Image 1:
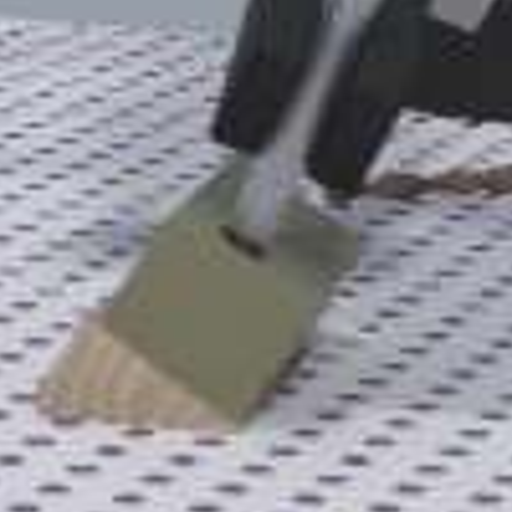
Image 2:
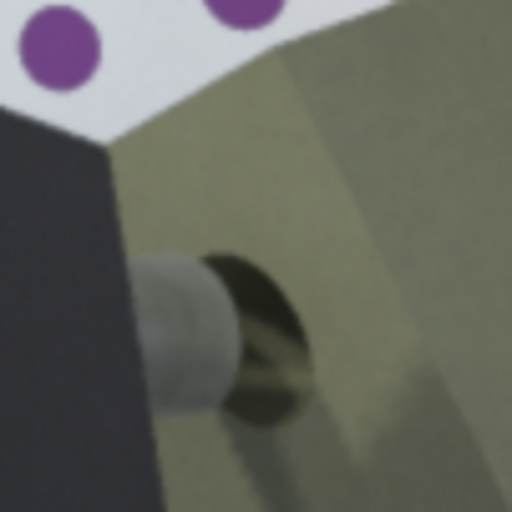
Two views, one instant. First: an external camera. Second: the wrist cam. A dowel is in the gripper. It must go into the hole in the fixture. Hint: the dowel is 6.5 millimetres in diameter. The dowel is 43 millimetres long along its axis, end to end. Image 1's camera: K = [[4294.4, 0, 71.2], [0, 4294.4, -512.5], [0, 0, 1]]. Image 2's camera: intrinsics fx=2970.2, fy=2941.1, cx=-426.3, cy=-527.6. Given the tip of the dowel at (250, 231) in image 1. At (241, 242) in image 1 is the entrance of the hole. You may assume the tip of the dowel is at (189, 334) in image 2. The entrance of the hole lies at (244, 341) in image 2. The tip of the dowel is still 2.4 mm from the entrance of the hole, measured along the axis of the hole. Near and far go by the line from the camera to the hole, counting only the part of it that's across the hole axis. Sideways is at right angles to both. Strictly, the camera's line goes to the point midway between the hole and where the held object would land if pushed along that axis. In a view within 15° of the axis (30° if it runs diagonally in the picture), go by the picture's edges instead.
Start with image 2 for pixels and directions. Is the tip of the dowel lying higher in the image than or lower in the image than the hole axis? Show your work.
Tip at (189, 334), hole at (244, 341)
Gap along the axis ≈ 2.4 mm
Pushed straight in, it lands at (230, 317)
Its miss has a component of 27.5 px toward the top of the picture
Scale that way ≈ 25.46 px/mm
Offset = 27.5 / 25.46 = 1.1 mm
Final answer: higher
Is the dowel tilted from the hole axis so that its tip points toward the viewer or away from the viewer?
away
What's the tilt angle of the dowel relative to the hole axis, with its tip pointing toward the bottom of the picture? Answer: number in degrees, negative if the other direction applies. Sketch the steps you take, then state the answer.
Tip at (189, 334)
10 mm back along its center line: (9, 345)
If it were straight, that would be at (7, 411)
The difference has a component of 59.9 px toward the top of the picture
At about 26.75 px/mm, that's 59.9 / 26.75 = 2.2 mm
Its back end leans asin(2.2 / 10) = 13° that way, so its tip points toward the bottom of the picture
Final answer: 13
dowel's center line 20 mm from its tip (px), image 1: (304, 110)
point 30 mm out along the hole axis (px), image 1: (362, 66)
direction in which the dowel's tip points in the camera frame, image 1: [-0.35, 0.87, 0.34]
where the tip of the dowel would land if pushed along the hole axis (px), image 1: (241, 245)
